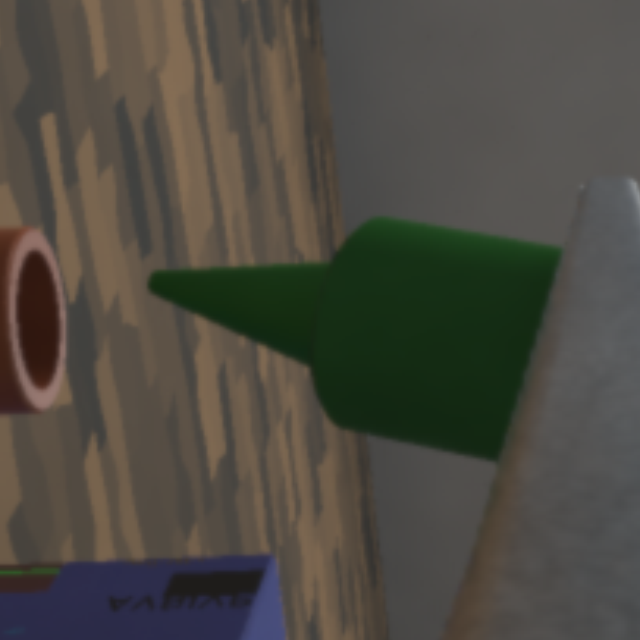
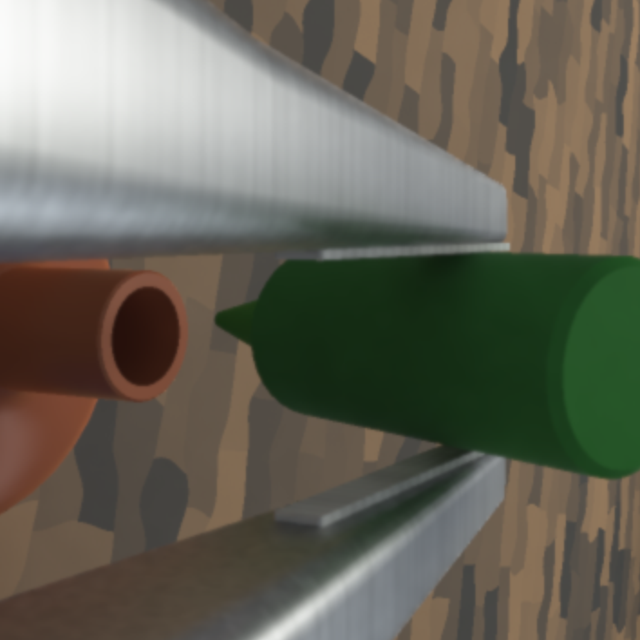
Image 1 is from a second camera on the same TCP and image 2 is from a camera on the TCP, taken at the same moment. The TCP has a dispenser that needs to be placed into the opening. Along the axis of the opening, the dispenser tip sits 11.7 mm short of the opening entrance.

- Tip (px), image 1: (154, 282)
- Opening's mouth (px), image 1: (39, 319)
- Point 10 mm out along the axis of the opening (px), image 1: (139, 315)
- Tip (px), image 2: (222, 319)
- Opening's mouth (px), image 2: (146, 336)
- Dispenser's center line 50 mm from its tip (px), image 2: (474, 349)
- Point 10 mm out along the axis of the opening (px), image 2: (204, 339)
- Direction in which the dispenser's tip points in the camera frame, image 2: [-0.69, -0.02, 0.73]
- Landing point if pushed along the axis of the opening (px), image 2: (154, 315)
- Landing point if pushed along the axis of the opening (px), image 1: (36, 287)
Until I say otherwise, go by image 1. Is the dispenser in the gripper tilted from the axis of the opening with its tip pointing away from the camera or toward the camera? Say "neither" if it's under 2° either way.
Away
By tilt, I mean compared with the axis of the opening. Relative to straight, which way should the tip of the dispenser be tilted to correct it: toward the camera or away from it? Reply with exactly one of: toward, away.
toward
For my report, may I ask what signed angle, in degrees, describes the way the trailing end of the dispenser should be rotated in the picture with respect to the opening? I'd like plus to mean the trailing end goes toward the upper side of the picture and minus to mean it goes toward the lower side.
+12°
